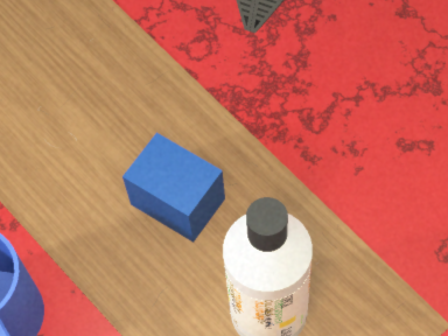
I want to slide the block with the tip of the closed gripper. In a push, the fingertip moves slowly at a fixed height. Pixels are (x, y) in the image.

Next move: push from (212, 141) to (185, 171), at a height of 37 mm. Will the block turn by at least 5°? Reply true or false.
false
